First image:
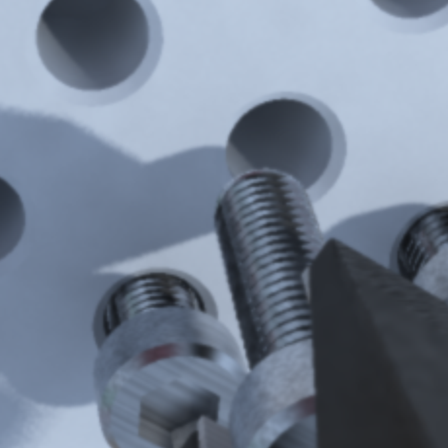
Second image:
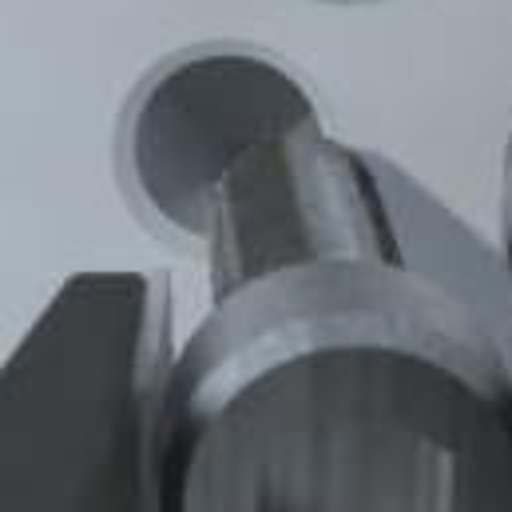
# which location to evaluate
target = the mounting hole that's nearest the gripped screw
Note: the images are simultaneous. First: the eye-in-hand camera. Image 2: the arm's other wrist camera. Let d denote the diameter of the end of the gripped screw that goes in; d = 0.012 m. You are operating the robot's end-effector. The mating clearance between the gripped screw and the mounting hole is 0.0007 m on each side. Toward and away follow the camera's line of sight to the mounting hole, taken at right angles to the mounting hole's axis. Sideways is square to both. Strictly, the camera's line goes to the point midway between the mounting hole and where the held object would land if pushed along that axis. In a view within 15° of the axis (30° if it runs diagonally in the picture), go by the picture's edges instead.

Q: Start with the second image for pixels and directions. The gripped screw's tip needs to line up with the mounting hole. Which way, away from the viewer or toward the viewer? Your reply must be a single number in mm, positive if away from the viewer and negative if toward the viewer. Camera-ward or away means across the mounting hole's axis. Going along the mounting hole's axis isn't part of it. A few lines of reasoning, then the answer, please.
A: The second image: tip at [294, 213], mounting hole at [227, 154]
The first image: tip at [261, 210], mounting hole at [281, 154]
Let g be the gap along the axis, d the offset away from the second image's camera, and s the offset to the right in the second image
s ≈ 5.0 mm
In the second image it looks 3.2 mm out along the axis: 0.26 g + 0.96 d - 0.05 s = 3.2
In the first image it looks 5.0 mm out along the axis: 0.43 g - 0.81 d + 0.39 s = 5.0
Solving: g = 9.2 mm, d = 1.1 mm
So: -1.1

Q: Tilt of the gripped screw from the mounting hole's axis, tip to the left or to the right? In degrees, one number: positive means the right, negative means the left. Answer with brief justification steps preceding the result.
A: Tip at [294, 213]
50 mm back along its center line: [350, 495]
If it were straight, that would be at [275, 505]
The difference has a component of 73.3 px to the right
At about 20.62 px/mm, that's 73.3 / 20.62 = 3.6 mm
Its rear end leans asin(3.6 / 50) = 4° that way, so its tip points to the left
So: -4

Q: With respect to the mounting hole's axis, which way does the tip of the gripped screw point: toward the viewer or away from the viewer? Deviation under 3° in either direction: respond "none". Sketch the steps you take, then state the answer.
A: If it were straight, the gripped screw would be seen about 16° from end-on
It's seen about 16° from end-on
Its rear end leans 16 - 16 = 0°
So: none
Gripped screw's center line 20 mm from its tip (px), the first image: [287, 299]
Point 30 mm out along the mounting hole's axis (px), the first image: [334, 263]
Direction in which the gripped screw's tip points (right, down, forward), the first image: [-0.08, -0.55, 0.83]
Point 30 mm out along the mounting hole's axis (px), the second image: [205, 285]
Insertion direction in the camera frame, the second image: [0.02, -0.35, 0.93]
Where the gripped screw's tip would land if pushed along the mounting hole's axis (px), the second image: [296, 178]
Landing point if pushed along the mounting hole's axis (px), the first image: [248, 180]
